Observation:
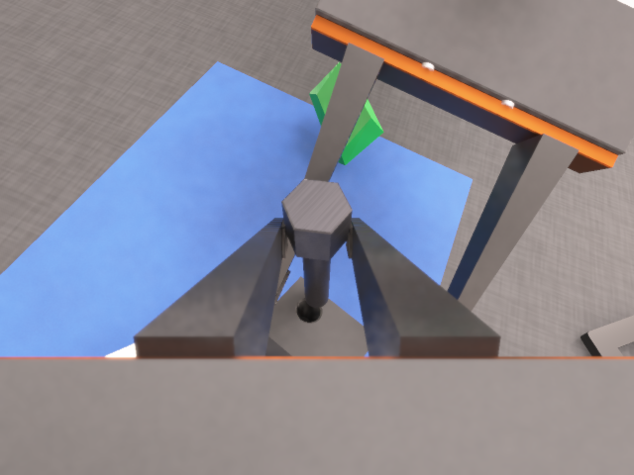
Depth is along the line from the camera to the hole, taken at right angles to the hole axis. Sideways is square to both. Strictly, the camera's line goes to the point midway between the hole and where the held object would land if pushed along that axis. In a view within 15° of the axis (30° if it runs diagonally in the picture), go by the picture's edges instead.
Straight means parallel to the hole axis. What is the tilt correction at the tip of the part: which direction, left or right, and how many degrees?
Left, 9°

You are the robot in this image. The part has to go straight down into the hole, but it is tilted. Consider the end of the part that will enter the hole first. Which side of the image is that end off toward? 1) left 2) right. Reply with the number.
2

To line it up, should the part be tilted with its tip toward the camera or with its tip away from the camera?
Tilt it 7° with its tip toward the camera.

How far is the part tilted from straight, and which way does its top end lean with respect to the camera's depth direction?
7 degrees, top end toward the camera

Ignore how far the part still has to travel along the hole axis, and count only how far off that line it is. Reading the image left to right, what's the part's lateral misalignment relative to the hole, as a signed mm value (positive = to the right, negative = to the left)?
+1 mm

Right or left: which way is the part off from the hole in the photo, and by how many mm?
Right, 1 mm

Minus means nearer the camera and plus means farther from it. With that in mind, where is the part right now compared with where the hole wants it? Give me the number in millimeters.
+6 mm

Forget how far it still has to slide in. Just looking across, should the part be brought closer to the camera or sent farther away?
closer

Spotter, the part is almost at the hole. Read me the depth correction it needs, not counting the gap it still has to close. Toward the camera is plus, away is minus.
+6 mm
